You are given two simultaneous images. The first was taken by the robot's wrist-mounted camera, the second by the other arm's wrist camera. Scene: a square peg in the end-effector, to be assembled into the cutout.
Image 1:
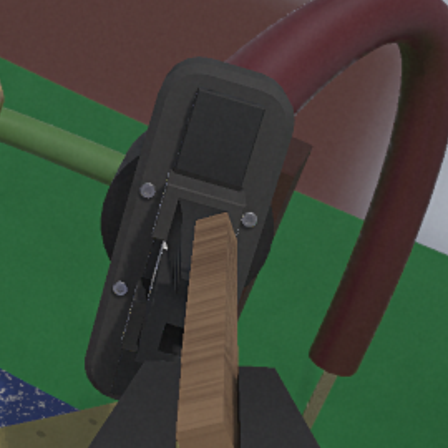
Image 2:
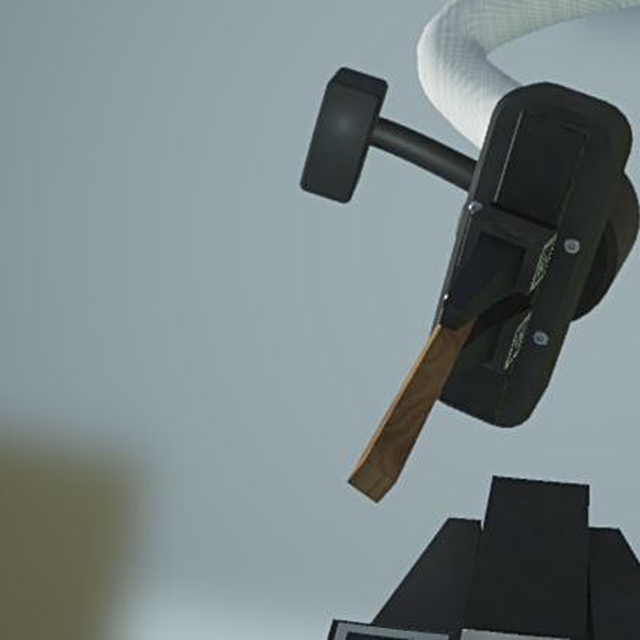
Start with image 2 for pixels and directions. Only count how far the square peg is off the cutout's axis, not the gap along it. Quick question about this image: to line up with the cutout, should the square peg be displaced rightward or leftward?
It should be displaced rightward.
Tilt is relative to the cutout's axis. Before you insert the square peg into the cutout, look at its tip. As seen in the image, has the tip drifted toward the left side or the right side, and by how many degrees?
The left side, 4 degrees
